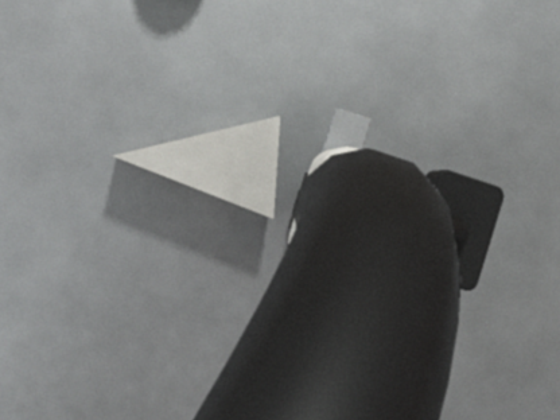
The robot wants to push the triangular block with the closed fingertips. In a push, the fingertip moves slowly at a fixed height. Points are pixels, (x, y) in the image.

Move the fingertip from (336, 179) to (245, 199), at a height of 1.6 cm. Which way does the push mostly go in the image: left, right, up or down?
left

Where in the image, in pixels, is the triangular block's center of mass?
(220, 163)

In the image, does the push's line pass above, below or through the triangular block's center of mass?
Below it

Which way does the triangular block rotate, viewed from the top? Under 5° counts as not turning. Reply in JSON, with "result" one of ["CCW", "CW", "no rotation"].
{"result": "CW"}
